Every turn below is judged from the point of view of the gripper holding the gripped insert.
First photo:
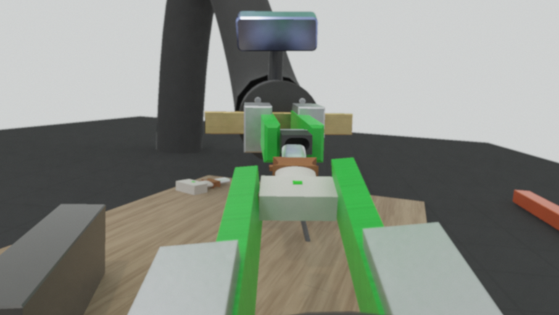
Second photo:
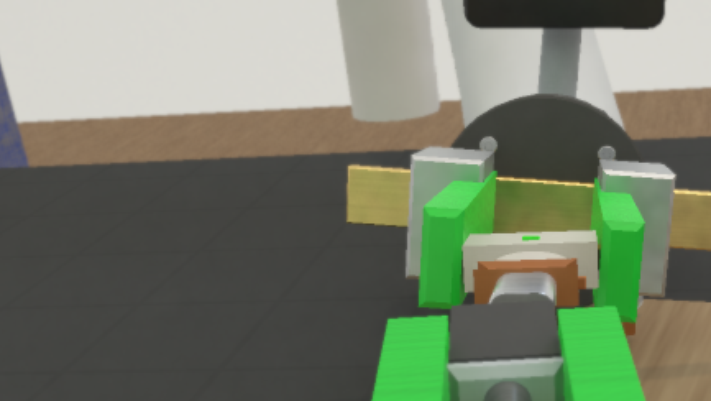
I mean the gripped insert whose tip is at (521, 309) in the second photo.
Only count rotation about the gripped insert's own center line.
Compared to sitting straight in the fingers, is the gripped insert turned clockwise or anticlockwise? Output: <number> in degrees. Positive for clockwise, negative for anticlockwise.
6

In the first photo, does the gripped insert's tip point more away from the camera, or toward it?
Away
